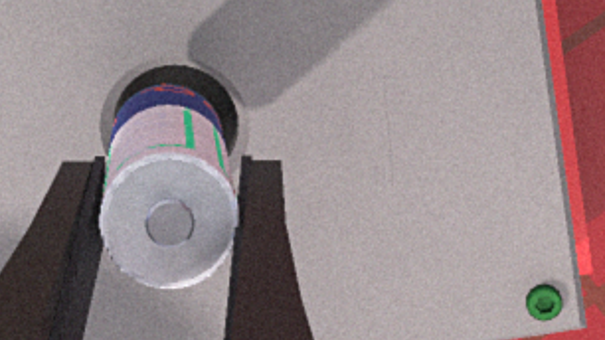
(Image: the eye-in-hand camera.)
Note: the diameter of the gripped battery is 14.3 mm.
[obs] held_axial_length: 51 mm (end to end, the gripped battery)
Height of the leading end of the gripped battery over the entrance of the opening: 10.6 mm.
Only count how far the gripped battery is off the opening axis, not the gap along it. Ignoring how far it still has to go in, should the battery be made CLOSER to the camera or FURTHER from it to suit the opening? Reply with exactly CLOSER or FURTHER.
FURTHER
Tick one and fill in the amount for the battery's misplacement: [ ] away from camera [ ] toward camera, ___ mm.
Toward camera, 2.0 mm
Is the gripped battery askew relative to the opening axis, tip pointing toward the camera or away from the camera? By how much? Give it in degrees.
10 degrees away
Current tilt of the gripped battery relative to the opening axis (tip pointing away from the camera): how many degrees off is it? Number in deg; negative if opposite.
10
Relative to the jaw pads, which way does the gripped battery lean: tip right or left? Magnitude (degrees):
6 degrees left
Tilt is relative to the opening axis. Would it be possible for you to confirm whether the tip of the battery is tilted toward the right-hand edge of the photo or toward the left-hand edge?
It is tilted toward the left-hand edge.
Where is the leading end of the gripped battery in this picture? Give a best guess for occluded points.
(167, 138)
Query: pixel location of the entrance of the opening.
(174, 128)
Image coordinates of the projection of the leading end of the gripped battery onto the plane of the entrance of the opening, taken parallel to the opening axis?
(174, 113)
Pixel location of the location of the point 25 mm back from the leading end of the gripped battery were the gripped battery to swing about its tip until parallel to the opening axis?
(148, 206)
